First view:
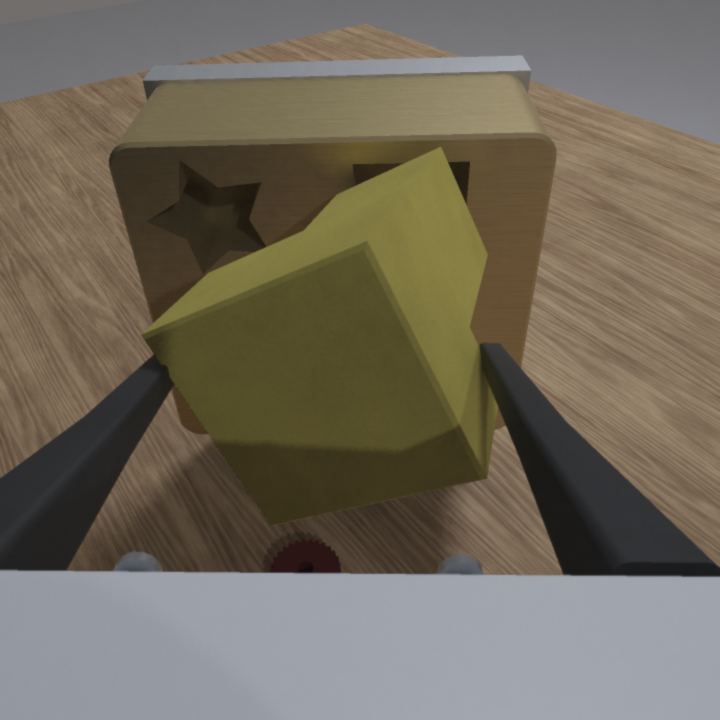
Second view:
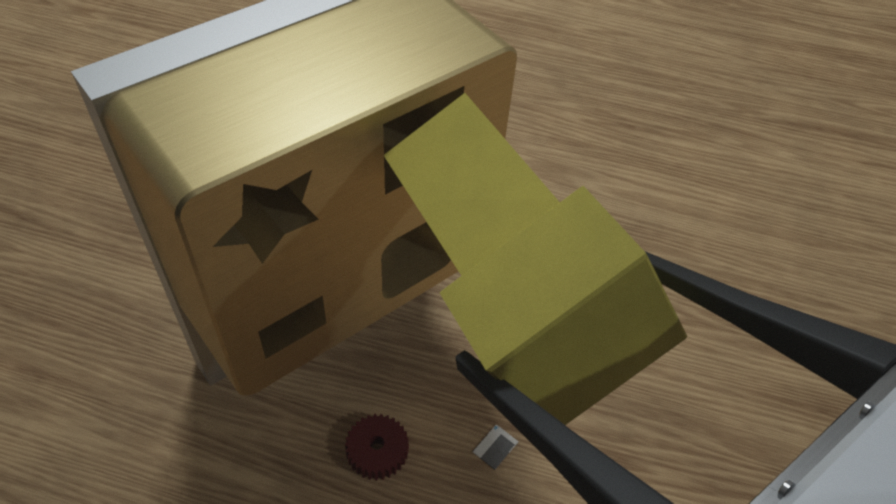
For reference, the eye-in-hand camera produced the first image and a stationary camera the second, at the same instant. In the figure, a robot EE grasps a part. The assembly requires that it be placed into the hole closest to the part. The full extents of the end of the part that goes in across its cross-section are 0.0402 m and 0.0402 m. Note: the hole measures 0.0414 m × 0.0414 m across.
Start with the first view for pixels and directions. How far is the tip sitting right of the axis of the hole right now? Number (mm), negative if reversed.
0.7

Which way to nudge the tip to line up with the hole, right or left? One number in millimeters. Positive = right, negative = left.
-0.7

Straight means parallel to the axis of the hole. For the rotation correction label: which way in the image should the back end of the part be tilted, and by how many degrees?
Right, 13°

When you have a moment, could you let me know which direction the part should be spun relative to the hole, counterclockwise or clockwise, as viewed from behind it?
Clockwise

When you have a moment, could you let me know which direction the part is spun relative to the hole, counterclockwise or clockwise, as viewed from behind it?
Counterclockwise

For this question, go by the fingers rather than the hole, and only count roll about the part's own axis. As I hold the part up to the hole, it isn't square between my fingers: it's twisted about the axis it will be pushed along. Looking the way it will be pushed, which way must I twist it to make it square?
Clockwise

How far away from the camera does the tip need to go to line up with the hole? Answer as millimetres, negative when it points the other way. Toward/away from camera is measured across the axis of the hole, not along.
5.1

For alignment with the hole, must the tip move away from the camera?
Yes

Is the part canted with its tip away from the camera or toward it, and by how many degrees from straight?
Tip away from the camera, 11°

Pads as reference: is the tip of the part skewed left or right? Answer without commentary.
Right
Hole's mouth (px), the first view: (409, 215)
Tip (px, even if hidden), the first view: (412, 223)
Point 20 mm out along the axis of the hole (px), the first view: (412, 243)
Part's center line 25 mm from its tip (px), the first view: (398, 249)
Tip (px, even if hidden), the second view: (445, 153)
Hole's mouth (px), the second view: (423, 141)
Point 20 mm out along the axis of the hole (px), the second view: (452, 169)
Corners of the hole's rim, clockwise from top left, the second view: (383, 124), (464, 85), (458, 156), (384, 195)
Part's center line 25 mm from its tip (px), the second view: (471, 187)
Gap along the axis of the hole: 14.9 mm
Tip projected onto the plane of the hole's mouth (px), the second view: (424, 132)
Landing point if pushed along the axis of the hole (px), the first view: (410, 203)
